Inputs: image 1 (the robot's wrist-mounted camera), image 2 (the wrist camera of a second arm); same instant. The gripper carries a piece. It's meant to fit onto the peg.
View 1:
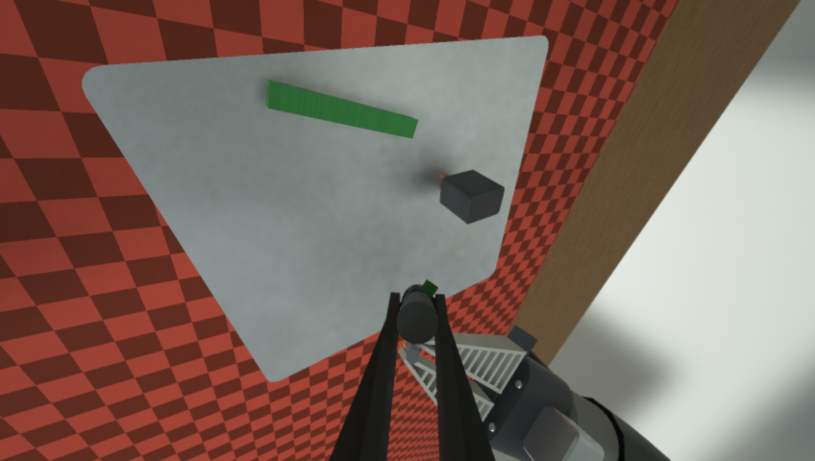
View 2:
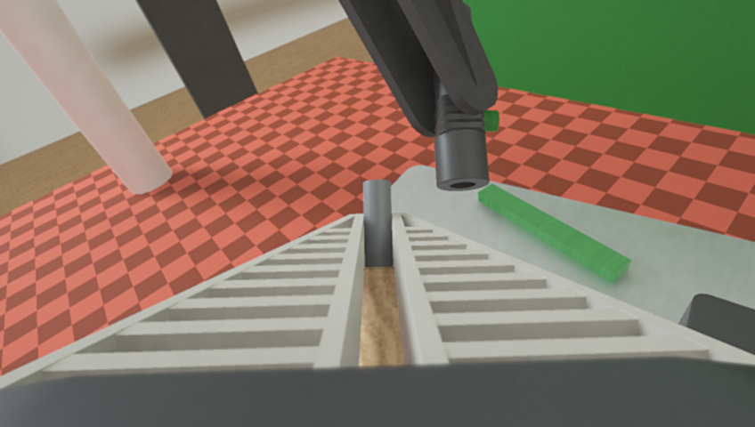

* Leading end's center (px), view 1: (417, 299)
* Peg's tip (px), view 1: (412, 356)
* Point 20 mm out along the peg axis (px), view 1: (412, 369)
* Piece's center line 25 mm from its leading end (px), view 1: (417, 305)
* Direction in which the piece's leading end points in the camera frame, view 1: [0.04, 0.11, 0.99]
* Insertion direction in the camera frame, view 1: [0.04, 0.11, 0.99]
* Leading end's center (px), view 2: (462, 185)
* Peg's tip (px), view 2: (377, 183)
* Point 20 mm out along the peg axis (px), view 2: (375, 119)
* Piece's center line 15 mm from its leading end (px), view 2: (459, 143)
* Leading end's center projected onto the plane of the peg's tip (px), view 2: (463, 193)
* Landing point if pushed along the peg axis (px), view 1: (417, 298)

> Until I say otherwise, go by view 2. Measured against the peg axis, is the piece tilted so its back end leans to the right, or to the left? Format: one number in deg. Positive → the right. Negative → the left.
0

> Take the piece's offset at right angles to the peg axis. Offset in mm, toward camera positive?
-19.8 mm

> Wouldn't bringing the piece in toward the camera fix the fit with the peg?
Yes

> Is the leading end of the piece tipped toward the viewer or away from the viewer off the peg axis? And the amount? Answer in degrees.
0°

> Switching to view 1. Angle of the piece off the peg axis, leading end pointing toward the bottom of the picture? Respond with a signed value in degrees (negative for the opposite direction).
0
